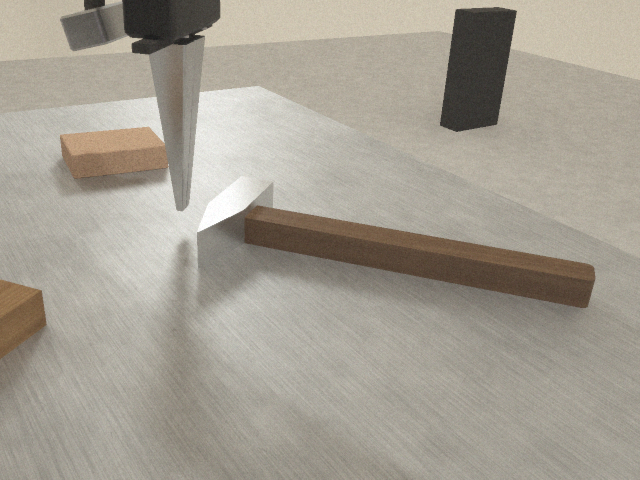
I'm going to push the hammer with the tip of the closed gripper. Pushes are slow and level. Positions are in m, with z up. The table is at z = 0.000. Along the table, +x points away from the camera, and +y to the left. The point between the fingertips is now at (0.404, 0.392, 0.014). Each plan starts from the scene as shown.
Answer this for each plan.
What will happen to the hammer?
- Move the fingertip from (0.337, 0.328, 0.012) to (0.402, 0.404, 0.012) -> It slides, and turns clockwise by about 55° (seen from above).
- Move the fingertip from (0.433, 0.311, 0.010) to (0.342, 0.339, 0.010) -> It slides, and turns clockwise by about 50° (seen from above).
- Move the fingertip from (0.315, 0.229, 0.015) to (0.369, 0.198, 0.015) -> It slides, and turns counterclockwise by about 15° (seen from above).
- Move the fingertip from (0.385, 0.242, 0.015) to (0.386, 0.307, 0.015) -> It slides, and turns clockwise by about 15° (seen from above).
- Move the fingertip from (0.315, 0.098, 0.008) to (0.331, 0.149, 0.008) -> It slides along with almost no turn.
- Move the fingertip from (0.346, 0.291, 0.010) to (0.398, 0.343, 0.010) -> It slides, and turns counterclockwise by about 15° (seen from above).
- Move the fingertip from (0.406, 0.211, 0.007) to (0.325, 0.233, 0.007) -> It slides, and turns clockwise by about 20° (seen from above).
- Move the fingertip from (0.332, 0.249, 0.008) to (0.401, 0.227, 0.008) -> It slides, and turns counterclockwise by about 30° (seen from above).
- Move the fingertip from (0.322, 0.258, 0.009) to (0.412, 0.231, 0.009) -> It slides, and turns counterclockwise by about 35° (seen from above).
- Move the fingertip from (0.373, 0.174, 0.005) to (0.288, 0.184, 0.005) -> It slides, and turns clockwise by about 20° (seen from above).
